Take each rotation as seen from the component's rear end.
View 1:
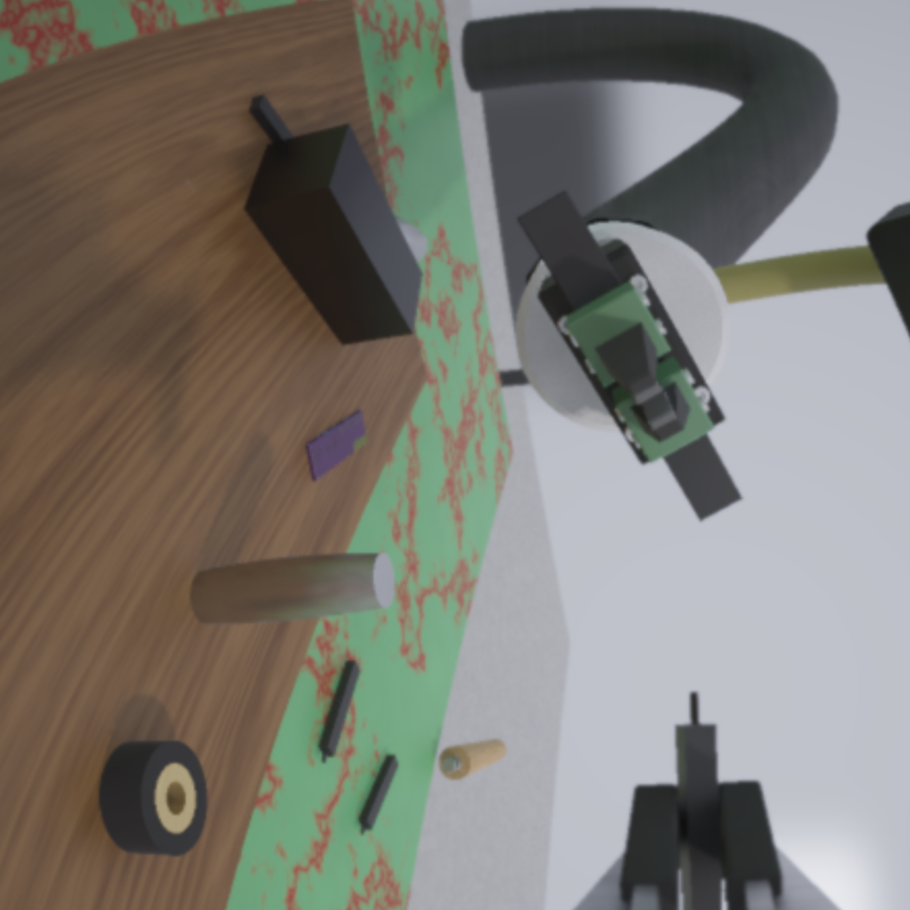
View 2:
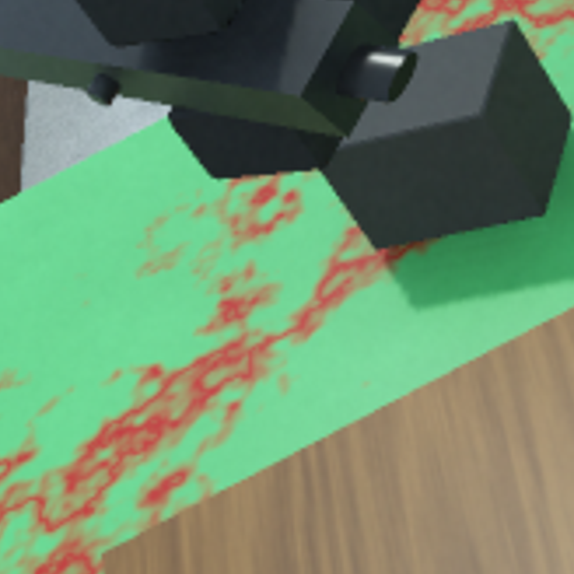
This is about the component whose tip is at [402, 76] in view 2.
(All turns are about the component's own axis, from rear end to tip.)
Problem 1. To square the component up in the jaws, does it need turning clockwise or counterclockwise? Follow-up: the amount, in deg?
counterclockwise, 13°
